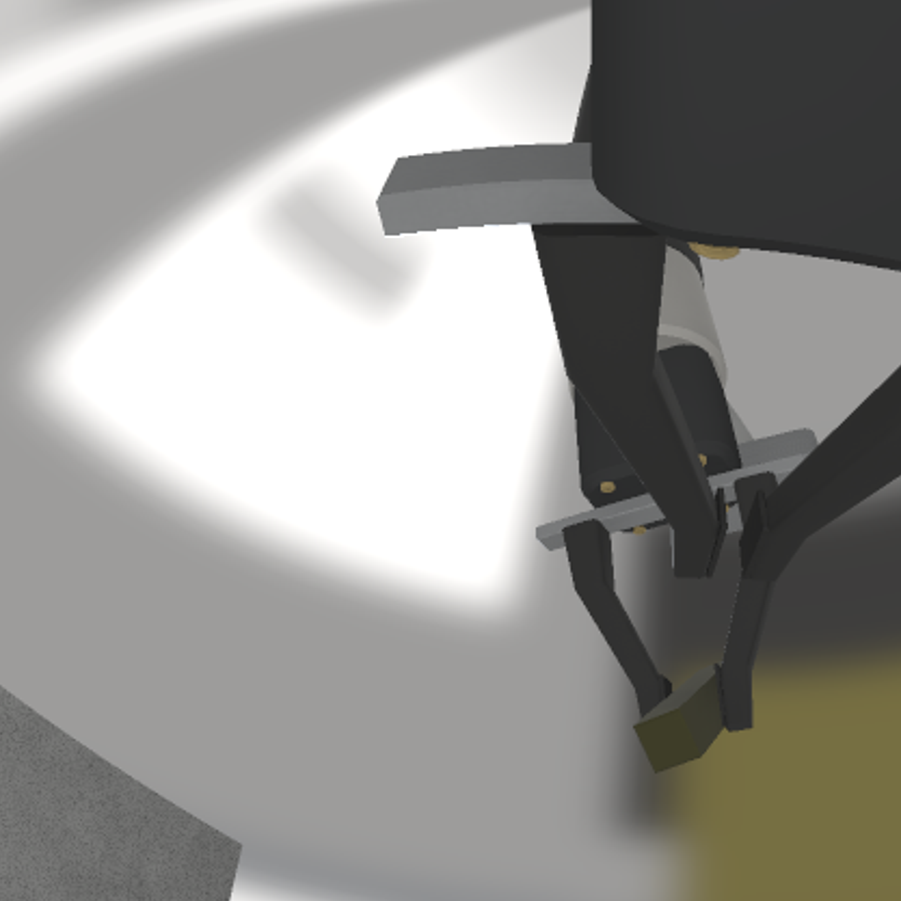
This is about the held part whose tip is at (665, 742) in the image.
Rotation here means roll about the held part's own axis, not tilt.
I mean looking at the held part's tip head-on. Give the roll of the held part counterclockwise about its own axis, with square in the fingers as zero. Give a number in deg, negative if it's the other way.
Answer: 11.4
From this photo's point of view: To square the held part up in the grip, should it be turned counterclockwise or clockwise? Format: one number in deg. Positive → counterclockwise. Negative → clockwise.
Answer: -11.4
